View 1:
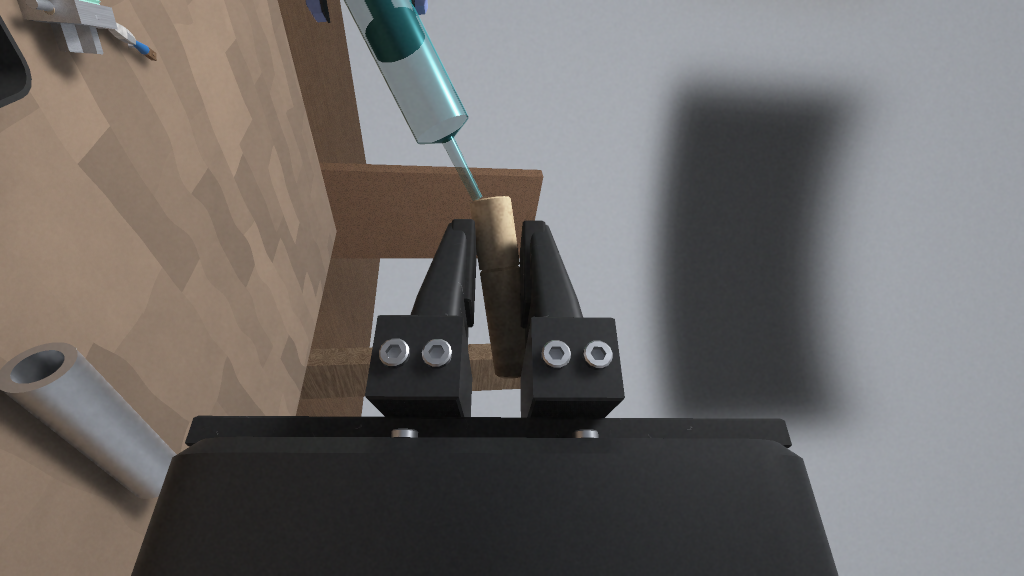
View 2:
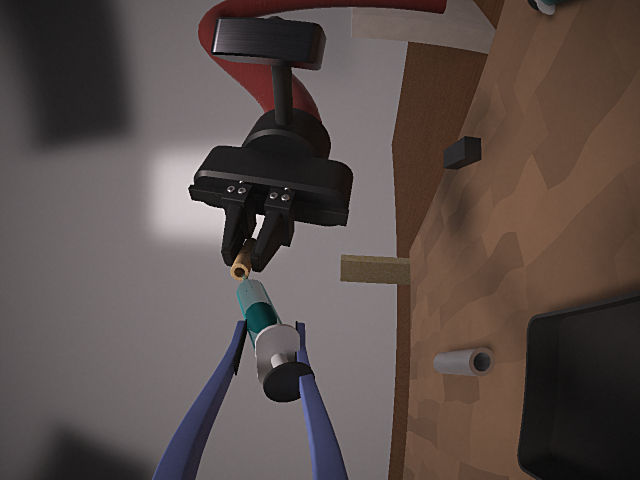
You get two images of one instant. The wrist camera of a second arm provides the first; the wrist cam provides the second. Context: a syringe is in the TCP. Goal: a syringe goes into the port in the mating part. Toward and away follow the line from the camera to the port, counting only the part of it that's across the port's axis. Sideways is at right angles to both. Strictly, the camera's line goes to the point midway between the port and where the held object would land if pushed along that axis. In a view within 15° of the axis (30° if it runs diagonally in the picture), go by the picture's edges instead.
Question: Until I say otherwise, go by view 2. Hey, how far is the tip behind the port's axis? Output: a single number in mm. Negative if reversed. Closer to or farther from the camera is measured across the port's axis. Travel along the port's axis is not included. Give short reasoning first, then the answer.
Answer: View 2: tip at (244, 276), port at (239, 272)
View 1: tip at (477, 199), port at (489, 199)
Let g be the gap along the axis, d the offset away from view 2's camera, and s the offset to the right in view 2
s ≈ 3.8 mm
In view 2 it looks 1.1 mm out along the axis: 0.46 g + 0.89 d - 0.02 s = 1.1
In view 1 it looks 0.7 mm out along the axis: 0.99 g - 0.11 d - 0.03 s = 0.7
Solving: g = 0.9 mm, d = 0.8 mm
Answer: +0.8
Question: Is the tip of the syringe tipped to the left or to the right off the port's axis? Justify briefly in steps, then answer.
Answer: Tip at (244, 276)
50 mm back along its center line: (261, 319)
If it were straight, that would be at (227, 321)
The difference has a component of 30.7 px to the right
At about 2.09 px/mm, that's 30.7 / 2.09 = 14.7 mm
Its tail end leans asin(14.7 / 50) = 17° that way, so its tip points to the left
Answer: left
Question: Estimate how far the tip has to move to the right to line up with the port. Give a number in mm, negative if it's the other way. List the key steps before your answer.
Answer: Tip at (244, 276), port at (239, 272)
Gap along the axis ≈ 0.9 mm
Pushed straight in, it lands at (244, 276)
Its miss has a component of 6.2 px to the right
Scale that way ≈ 1.62 px/mm
Offset = 6.2 / 1.62 = 3.8 mm
Answer: -3.8
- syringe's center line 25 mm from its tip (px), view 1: (436, 117)
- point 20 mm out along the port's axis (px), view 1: (479, 127)
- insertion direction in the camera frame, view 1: [0.14, 0.99, 0.09]
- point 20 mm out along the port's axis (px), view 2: (233, 287)
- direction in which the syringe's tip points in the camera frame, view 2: [-0.37, -0.31, 0.88]
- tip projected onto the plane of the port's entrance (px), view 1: (478, 202)
